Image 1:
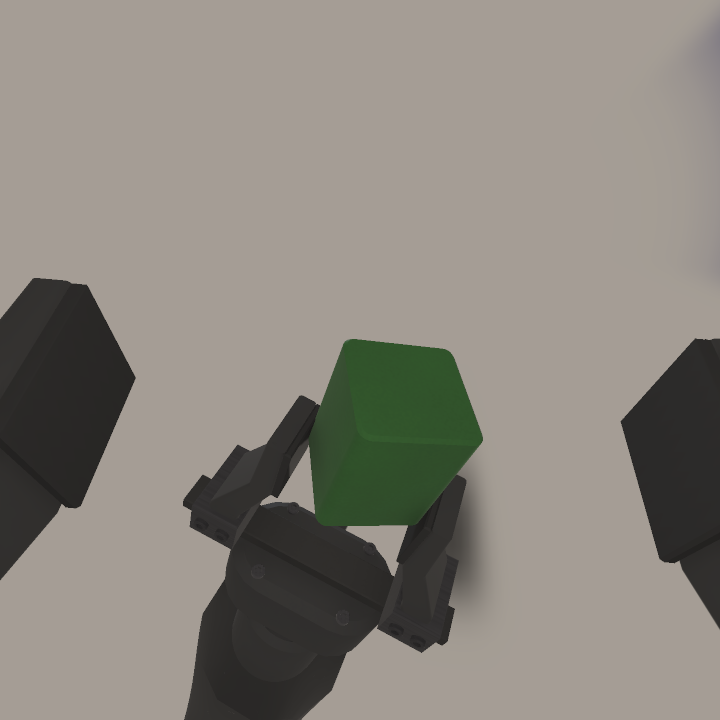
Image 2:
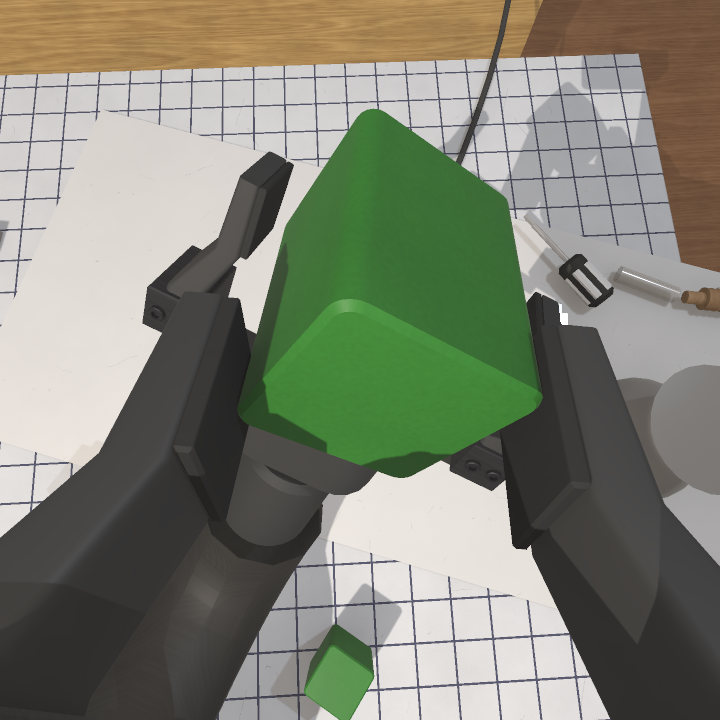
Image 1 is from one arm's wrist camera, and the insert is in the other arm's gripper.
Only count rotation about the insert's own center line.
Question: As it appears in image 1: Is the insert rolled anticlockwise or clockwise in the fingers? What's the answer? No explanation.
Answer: anticlockwise

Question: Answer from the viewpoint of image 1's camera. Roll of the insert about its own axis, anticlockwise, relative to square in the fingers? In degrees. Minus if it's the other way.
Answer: 30

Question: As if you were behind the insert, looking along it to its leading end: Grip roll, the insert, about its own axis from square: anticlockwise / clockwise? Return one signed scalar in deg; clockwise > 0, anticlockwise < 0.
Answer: 30

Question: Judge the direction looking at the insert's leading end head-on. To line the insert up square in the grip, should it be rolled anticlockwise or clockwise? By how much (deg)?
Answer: clockwise, 30°
